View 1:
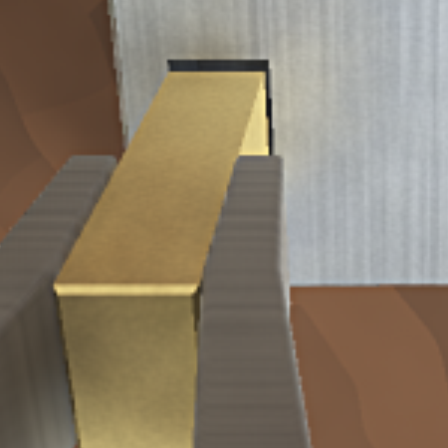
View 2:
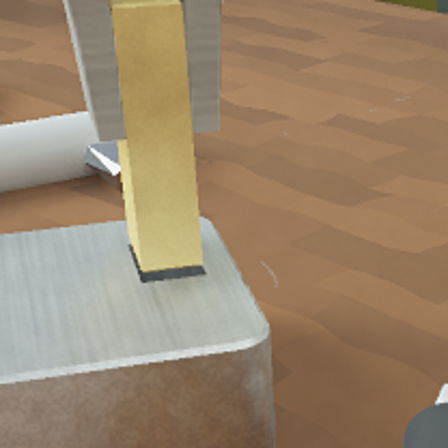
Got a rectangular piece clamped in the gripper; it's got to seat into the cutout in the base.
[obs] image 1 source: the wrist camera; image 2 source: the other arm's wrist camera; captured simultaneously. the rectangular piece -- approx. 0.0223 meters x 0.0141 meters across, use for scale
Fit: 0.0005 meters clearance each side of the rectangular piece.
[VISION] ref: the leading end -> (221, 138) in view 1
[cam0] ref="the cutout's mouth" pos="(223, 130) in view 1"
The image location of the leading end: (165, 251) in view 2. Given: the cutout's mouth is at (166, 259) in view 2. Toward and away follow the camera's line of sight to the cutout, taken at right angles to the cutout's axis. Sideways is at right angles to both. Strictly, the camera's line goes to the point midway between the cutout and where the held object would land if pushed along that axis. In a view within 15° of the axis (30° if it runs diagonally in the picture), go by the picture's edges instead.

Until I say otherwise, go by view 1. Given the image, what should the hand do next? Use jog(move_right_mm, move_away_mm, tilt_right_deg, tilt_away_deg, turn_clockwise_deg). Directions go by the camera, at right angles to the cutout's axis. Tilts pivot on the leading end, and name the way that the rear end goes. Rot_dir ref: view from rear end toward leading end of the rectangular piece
jog(-0.1, -0.4, 0, 0, 0)
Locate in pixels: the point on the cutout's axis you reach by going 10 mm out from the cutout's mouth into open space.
(213, 160)
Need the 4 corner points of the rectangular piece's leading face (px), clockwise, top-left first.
(174, 74), (260, 74), (267, 199), (185, 199)
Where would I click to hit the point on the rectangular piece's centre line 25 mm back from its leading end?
(192, 221)
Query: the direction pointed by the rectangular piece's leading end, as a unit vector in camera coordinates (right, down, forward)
[0.00, -0.39, 0.92]
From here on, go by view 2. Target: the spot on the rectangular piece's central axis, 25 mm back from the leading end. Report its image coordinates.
(154, 145)
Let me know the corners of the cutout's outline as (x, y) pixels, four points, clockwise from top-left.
(127, 244), (188, 237), (206, 274), (141, 283)
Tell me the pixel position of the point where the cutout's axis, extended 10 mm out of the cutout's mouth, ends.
(161, 218)
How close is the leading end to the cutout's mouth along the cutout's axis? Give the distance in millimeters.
1.8 mm
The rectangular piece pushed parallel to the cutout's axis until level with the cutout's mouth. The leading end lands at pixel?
(165, 258)
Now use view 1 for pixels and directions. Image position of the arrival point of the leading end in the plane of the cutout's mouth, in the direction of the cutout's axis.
(223, 133)
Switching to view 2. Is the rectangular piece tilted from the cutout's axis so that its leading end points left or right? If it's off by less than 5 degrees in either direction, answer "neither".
neither
